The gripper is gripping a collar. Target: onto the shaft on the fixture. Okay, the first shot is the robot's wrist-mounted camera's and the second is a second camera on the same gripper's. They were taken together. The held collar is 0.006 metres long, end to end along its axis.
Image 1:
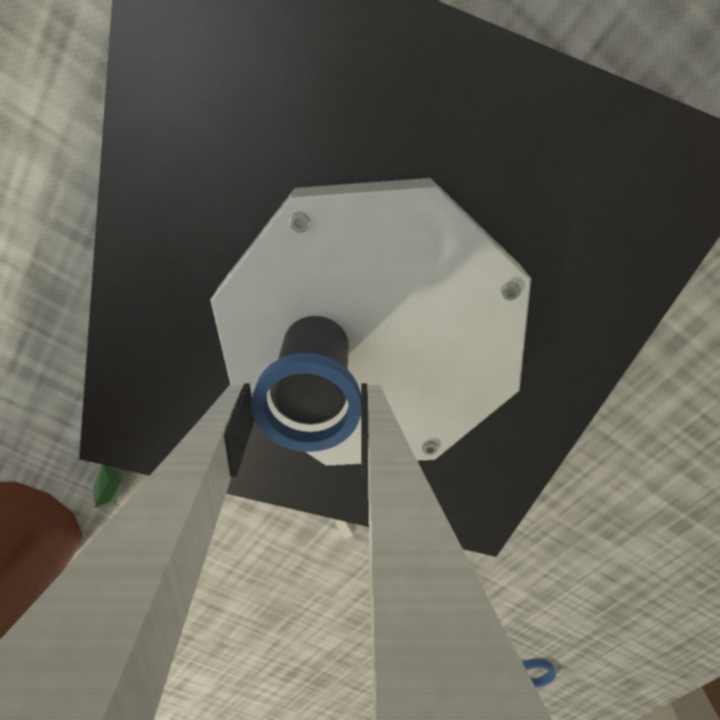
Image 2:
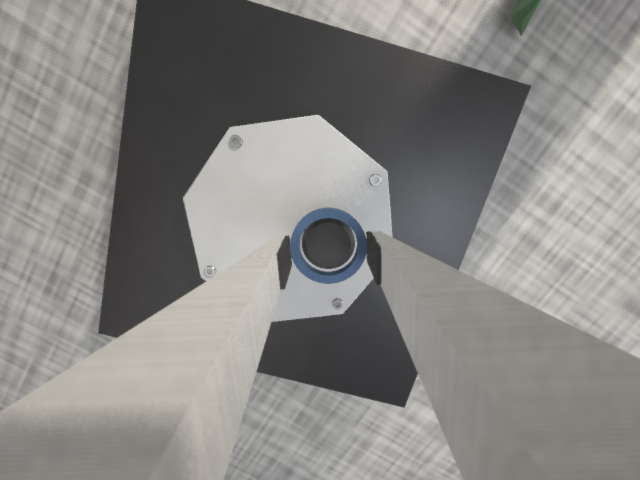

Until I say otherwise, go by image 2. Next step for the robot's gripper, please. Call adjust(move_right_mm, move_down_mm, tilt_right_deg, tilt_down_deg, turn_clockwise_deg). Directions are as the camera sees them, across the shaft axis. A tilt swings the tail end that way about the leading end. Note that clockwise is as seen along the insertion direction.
adjust(0.1, 0.2, 0, 0, 0)
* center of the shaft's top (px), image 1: [307, 397]
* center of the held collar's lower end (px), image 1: [308, 398]
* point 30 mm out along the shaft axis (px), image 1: [297, 465]
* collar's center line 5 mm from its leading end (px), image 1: [306, 408]
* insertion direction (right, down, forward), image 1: [0.00, -0.50, 0.87]
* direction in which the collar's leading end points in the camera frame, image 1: [0.00, -0.50, 0.87]
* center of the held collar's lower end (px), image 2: [328, 244]
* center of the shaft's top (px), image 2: [328, 244]
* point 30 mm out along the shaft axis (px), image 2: [329, 266]
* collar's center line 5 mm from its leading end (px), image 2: [328, 247]
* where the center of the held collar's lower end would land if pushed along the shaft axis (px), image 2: [328, 244]
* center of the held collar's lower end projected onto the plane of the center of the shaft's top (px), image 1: [308, 398]
